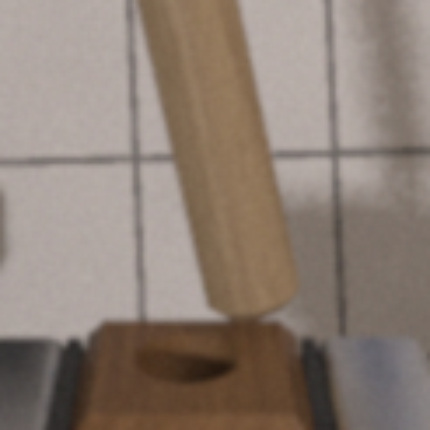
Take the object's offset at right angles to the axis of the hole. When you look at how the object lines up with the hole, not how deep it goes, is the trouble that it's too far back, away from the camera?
Yes
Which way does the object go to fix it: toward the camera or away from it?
Toward the camera, 11.2 mm.
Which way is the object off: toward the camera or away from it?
Away from the camera, 11.2 mm.
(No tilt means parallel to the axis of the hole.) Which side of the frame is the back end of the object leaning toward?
Left
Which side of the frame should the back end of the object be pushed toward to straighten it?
Right
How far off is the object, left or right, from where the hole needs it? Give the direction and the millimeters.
8.3 mm right
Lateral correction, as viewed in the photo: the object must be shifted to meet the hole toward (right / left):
Left
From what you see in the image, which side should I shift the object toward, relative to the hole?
The left
